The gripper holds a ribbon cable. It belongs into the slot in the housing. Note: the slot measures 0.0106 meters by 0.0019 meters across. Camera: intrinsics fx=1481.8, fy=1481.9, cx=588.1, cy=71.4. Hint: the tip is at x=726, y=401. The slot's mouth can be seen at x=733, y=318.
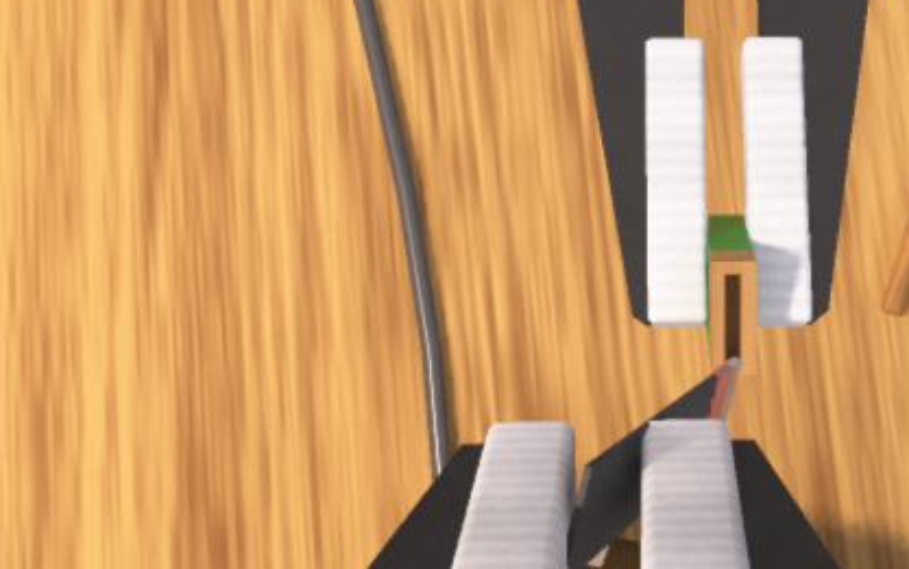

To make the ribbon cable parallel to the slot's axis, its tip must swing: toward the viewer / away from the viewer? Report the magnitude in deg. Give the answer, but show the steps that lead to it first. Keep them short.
Tip at x=726, y=401
30 mm back along its center line: x=645, y=467
If it were straight, that would be at x=745, y=526
The difference has a component of 65.7 px toward the viewer
At about 10.76 px/mm, that's 65.7 / 10.76 = 6.1 mm
Its rear end leans asin(6.1 / 30) = 12° that way, so its tip points away from the viewer
So: 12° toward

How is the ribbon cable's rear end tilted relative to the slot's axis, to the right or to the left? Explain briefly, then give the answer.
Tip at x=726, y=401
30 mm back along its center line: x=645, y=467
If it were straight, that would be at x=745, y=526
The difference has a component of 88.8 px to the left
At about 11.33 px/mm, that's 88.8 / 11.33 = 7.8 mm
Its rear end leans asin(7.8 / 30) = 15° that way, so its tip points to the right
So: Left

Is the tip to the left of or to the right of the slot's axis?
Left

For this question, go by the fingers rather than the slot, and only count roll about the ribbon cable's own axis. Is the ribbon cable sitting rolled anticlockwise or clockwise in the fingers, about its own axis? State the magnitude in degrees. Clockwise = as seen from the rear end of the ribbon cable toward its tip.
16° clockwise

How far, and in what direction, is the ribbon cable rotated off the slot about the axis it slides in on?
14 degrees clockwise

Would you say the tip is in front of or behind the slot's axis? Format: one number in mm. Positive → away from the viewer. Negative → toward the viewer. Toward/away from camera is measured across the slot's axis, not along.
2.9

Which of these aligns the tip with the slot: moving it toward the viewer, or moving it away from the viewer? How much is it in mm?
2.9 mm toward
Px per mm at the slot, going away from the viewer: 8.1
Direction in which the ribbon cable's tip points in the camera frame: [0.33, 0.01, 0.94]
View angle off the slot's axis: 18°
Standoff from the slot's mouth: 18.4 mm
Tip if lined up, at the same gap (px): x=744, y=372
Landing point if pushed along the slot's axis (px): x=717, y=345
